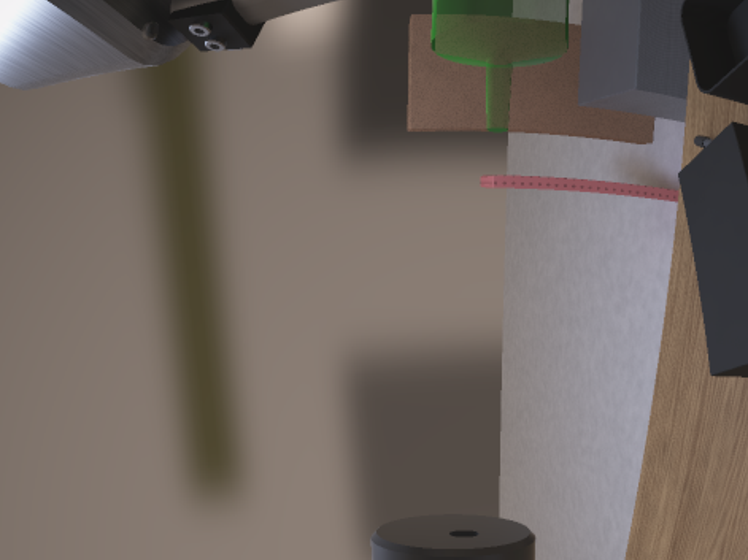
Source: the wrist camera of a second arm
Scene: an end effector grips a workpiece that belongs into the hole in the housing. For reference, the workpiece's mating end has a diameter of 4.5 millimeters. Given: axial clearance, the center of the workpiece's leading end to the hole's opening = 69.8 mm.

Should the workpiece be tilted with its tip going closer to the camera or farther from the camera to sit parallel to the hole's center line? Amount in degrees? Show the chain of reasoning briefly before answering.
If it were straight, the workpiece would be seen about 118° from end-on
It's seen about 104° from end-on
Its back end leans 118 - 104 = 14° closer to the camera, so its tip points farther from the camera
Answer: 14° closer
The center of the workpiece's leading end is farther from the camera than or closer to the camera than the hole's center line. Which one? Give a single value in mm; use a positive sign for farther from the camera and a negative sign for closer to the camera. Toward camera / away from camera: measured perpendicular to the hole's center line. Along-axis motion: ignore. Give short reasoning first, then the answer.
Tip at (497, 129), hole at (464, 533)
Gap along the axis ≈ 69.8 mm
Pushed straight in, it lands at (484, 534)
Its miss has a component of 0.9 px closer to the camera
Scale that way ≈ 1.39 px/mm
Offset = 0.9 / 1.39 = 0.6 mm
Answer: -0.6
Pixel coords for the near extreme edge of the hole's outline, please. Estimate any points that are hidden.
(463, 537)
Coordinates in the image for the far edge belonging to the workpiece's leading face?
(496, 132)
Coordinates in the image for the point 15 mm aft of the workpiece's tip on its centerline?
(499, 53)
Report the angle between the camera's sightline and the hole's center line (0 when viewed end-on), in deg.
77
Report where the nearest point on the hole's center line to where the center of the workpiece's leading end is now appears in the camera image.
(476, 131)
